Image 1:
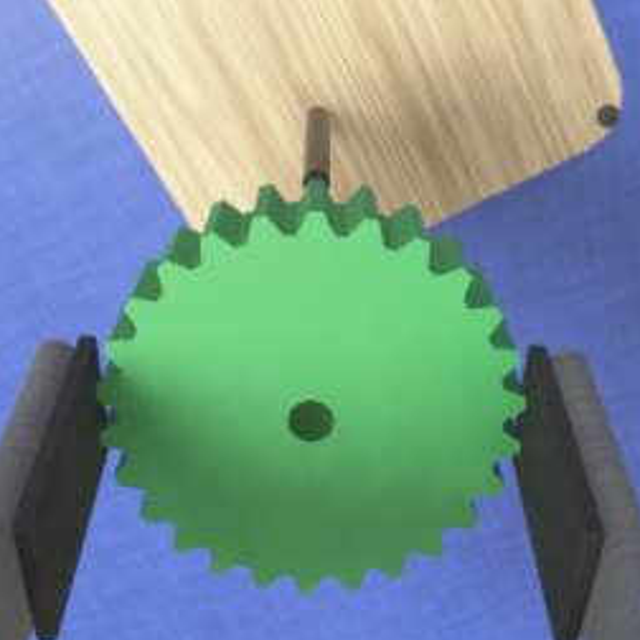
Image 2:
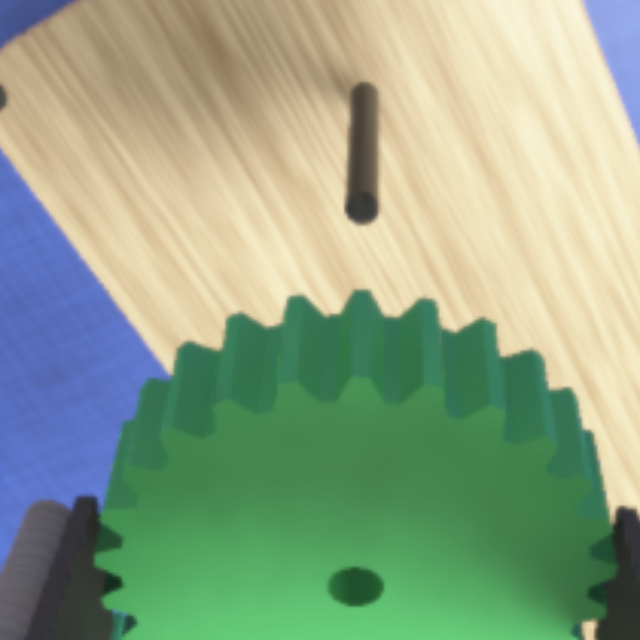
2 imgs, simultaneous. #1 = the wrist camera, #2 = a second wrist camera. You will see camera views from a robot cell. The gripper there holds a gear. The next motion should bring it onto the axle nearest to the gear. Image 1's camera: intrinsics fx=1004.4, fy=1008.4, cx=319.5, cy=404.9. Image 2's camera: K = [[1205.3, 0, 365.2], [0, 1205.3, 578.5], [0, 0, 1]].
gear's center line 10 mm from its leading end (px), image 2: (356, 565)
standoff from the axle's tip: 69 mm
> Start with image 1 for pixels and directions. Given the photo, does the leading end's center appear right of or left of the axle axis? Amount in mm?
0 mm
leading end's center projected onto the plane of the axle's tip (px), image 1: (315, 190)
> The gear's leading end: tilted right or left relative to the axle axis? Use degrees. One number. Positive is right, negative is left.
0
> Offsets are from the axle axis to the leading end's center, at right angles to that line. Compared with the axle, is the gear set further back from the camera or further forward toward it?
Further back
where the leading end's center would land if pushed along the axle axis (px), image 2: (362, 206)
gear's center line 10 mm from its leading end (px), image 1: (311, 409)
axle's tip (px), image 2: (362, 212)
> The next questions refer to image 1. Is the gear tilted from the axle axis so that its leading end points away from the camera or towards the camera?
away
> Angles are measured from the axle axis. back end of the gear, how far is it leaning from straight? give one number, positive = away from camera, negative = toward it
-4°
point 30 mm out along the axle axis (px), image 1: (315, 247)
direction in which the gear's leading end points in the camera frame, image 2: [0.01, -0.72, 0.69]
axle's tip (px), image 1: (316, 185)
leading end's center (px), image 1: (312, 373)
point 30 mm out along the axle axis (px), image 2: (360, 314)
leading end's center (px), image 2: (357, 497)
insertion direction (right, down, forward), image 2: [0.01, -0.67, 0.74]
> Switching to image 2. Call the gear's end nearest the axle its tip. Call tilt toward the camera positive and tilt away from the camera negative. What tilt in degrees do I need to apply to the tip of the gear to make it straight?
-4°
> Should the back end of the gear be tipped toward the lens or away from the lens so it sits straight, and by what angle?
Toward the lens, 4°
